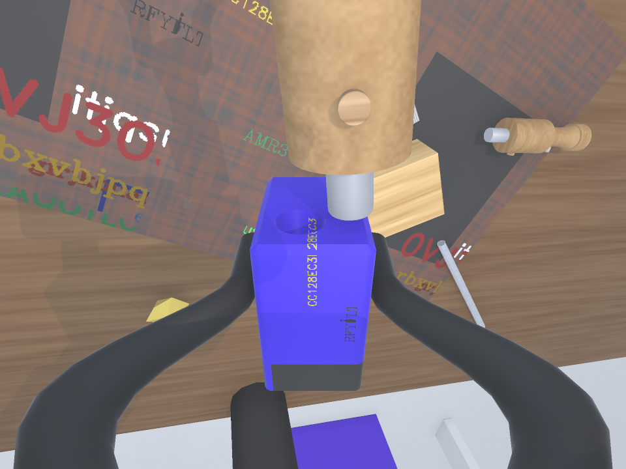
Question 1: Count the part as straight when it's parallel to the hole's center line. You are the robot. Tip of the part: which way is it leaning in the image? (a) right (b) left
a
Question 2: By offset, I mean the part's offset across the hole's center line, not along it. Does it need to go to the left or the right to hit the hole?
left
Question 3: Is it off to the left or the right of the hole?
right
